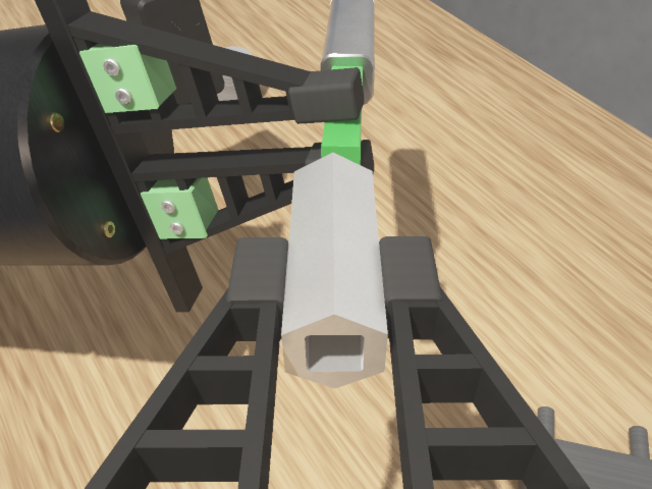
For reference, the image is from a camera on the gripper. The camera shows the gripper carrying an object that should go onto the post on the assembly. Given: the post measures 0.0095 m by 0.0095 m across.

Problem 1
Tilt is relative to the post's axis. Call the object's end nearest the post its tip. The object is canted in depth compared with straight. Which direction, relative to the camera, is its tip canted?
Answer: Toward the camera
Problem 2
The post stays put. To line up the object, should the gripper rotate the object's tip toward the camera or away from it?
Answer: Rotate the tip 2° away from the camera.
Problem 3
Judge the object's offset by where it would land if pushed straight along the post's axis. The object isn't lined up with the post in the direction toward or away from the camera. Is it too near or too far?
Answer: Too far
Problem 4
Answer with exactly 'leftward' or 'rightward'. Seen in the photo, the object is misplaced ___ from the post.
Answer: leftward
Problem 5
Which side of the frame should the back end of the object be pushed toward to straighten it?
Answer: Left
